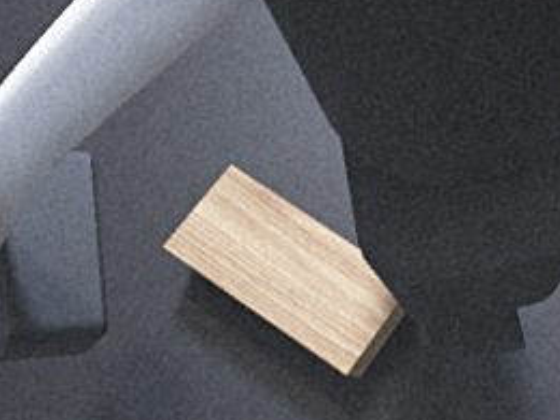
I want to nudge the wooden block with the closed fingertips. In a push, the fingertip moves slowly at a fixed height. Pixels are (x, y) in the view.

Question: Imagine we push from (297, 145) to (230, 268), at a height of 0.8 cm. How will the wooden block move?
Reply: It slides, and turns counterclockwise by about 45° (seen from above).
